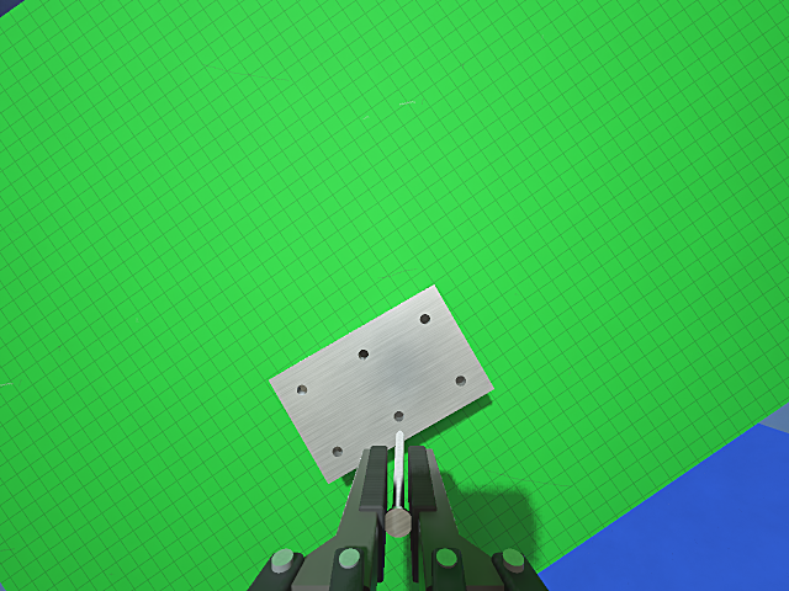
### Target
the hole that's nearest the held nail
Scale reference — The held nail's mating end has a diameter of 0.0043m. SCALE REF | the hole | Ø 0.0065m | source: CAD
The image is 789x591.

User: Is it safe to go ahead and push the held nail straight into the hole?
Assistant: Yes. It's lined up and straight, so slide it straight in.

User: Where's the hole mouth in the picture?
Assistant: [399, 416]

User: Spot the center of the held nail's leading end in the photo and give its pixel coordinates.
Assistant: [400, 430]

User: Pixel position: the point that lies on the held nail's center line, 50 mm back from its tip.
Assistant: [398, 487]

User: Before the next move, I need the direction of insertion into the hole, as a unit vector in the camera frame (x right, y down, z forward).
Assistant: [0.01, 0.00, 1.00]

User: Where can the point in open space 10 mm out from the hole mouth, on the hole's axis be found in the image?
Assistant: [398, 423]

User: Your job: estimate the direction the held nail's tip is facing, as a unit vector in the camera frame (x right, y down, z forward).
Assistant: [0.02, 0.00, 1.00]

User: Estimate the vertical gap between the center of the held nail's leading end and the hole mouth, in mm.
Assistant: 19.4 mm

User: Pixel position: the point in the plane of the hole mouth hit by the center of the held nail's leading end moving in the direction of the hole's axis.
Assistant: [400, 416]
